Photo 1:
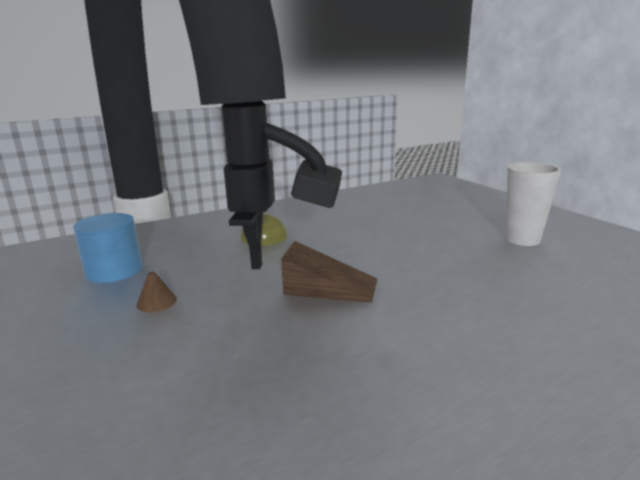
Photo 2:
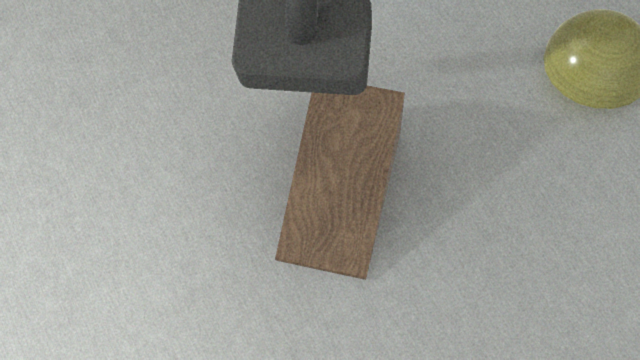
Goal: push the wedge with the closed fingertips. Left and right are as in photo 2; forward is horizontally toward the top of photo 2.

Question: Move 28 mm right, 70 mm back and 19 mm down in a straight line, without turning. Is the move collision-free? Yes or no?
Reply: No
